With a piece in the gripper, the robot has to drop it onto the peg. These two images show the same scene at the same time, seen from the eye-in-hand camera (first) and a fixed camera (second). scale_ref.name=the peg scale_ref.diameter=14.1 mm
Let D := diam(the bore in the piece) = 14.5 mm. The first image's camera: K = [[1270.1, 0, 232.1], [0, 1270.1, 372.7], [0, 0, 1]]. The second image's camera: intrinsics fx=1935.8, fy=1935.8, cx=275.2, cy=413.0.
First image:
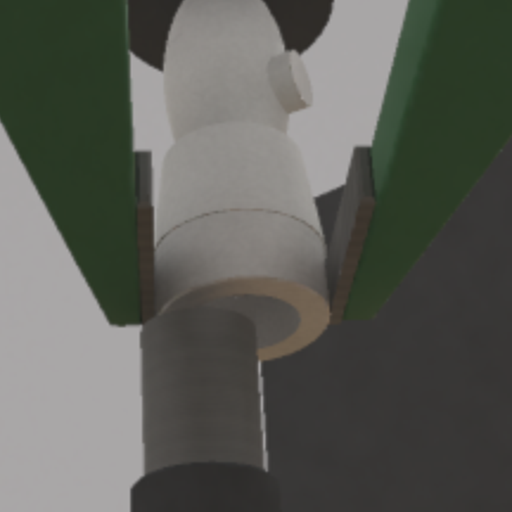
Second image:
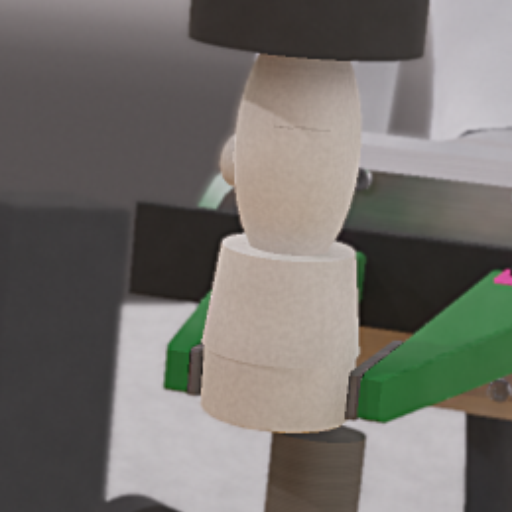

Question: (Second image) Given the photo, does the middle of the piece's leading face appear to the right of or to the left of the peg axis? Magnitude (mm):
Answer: left, 6.8 mm
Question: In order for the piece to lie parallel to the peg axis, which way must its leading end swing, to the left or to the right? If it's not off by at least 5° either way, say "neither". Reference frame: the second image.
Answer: neither
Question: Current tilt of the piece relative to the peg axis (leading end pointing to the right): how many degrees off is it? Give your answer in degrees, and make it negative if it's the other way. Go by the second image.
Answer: 1
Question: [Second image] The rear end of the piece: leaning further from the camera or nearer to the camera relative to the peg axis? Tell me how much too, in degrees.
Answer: nearer, 5°
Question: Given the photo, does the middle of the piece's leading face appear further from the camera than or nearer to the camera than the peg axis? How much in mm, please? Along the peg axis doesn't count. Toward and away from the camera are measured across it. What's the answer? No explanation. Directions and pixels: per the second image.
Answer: nearer, 3.0 mm
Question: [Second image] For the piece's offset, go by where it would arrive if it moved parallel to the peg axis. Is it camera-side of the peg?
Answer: Yes.
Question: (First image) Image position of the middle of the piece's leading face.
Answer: x=243, y=323
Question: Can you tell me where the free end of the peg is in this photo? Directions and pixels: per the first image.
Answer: x=198, y=332
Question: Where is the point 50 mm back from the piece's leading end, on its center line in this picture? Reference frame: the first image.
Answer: x=222, y=21
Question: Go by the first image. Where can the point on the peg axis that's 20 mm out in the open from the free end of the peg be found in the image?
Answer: x=191, y=189
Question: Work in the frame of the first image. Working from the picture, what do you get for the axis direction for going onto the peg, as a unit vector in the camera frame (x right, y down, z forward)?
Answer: [0.05, 0.92, -0.38]
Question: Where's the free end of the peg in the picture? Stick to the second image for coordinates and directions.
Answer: x=319, y=431
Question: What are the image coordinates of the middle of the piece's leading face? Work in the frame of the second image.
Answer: x=275, y=410
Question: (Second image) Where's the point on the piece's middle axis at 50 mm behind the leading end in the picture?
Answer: x=304, y=65
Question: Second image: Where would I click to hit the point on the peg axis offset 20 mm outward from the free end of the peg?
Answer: x=333, y=297
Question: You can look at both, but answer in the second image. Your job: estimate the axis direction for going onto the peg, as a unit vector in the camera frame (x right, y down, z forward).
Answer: [-0.10, 0.97, 0.21]
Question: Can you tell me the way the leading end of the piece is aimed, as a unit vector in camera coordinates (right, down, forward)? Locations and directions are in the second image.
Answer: [-0.08, 0.95, 0.29]
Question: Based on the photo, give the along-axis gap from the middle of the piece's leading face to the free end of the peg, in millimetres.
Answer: 3.0 mm
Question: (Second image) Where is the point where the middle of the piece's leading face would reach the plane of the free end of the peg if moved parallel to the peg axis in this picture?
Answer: x=273, y=430
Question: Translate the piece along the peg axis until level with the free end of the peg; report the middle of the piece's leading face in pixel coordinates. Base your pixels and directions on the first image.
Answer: x=244, y=345
